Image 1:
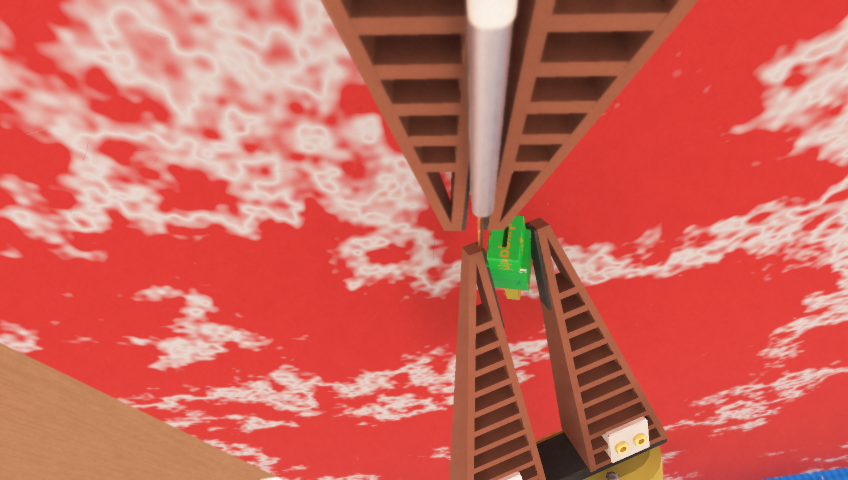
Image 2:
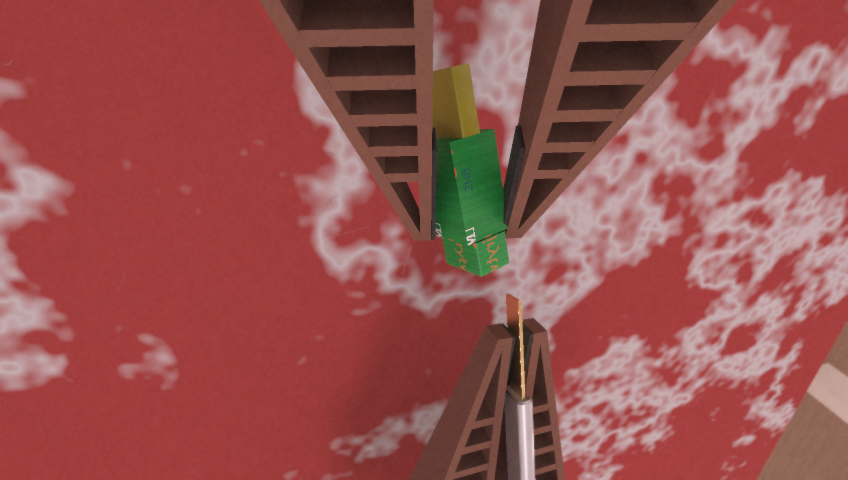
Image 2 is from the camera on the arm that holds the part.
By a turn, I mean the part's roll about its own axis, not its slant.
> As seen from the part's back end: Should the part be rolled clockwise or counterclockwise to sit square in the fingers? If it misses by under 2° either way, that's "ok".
Clockwise
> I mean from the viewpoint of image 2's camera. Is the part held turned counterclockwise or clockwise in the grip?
Counterclockwise
